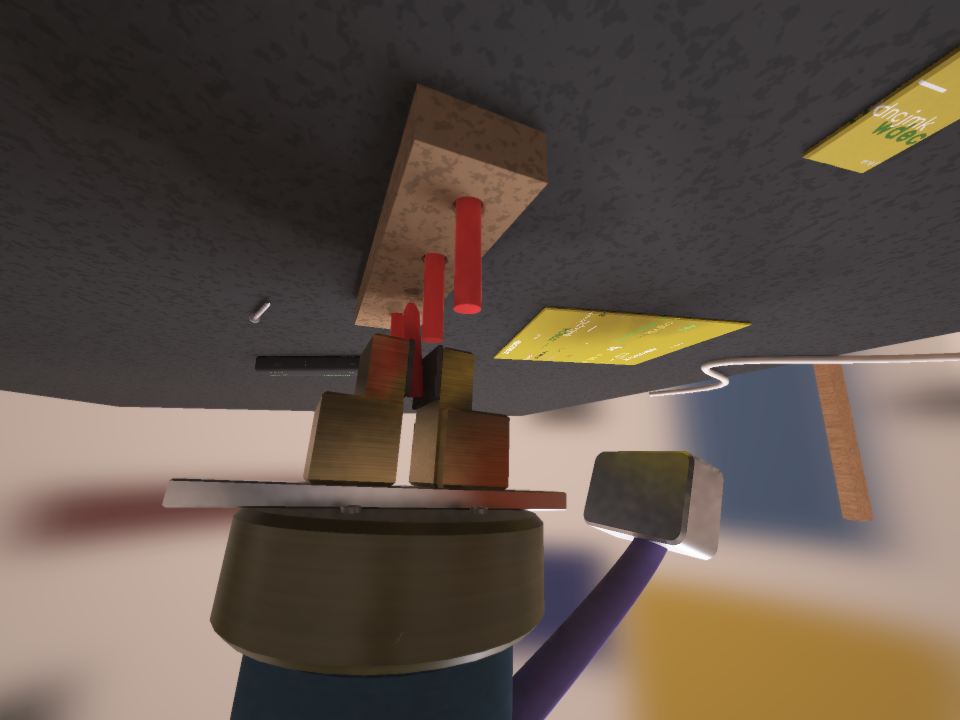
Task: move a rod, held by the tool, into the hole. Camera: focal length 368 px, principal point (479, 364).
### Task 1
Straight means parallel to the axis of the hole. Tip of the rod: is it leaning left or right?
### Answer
Left.

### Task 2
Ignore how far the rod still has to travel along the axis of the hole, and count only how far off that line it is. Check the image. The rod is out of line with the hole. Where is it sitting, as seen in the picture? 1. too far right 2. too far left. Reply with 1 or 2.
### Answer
2

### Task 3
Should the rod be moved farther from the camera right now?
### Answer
No

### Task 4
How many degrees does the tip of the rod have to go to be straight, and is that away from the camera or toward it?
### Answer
7°, away from the camera

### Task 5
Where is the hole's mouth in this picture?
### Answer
(413, 292)

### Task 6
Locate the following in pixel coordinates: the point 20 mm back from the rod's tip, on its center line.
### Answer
(413, 362)

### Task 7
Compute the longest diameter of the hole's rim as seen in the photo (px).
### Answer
19

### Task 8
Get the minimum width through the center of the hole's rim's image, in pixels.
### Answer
7

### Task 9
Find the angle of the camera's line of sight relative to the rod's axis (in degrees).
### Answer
76

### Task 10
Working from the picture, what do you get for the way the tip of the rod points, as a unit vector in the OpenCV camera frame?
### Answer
[-0.06, -1.00, 0.07]

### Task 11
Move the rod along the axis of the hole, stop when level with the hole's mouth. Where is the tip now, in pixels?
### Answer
(411, 295)

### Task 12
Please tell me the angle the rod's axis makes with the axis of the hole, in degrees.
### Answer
9
